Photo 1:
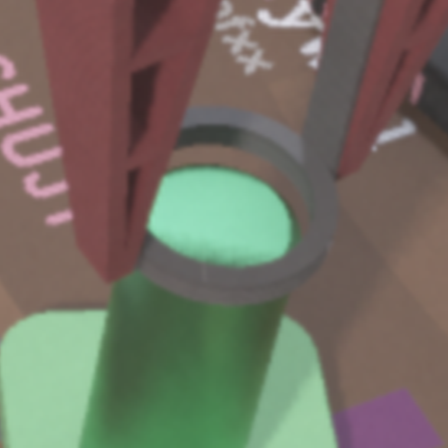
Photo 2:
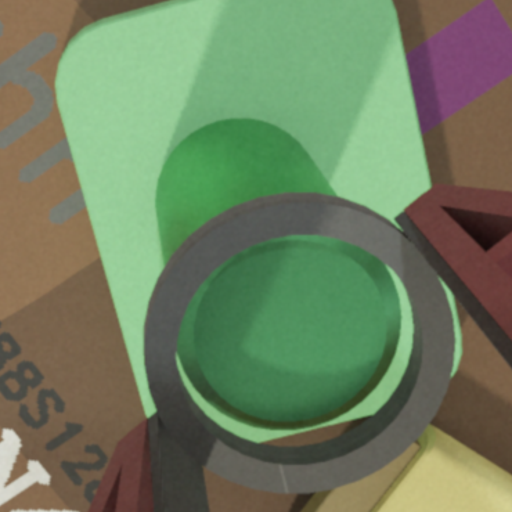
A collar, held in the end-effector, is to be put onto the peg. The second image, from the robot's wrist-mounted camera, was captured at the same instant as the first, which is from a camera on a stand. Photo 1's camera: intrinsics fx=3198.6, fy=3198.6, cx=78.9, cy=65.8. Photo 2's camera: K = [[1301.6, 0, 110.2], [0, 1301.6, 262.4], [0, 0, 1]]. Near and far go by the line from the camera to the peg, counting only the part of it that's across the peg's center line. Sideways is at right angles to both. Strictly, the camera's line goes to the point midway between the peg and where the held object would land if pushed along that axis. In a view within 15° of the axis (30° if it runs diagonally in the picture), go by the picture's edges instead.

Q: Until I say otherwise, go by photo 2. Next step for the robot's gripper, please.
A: It's lined up and straight, so slide it straight on.
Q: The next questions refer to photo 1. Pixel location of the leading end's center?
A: (219, 215)
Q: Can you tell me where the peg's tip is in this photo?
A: (216, 222)
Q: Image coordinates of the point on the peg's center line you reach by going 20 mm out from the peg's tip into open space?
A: (239, 127)
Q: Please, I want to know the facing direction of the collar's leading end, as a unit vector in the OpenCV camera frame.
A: [-0.12, 0.67, 0.74]
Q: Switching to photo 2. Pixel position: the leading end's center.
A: (293, 337)
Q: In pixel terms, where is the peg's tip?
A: (290, 332)
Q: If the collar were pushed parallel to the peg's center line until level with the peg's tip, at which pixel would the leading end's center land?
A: (291, 332)
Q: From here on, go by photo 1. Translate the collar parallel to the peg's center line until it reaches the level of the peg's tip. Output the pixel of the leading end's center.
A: (217, 222)
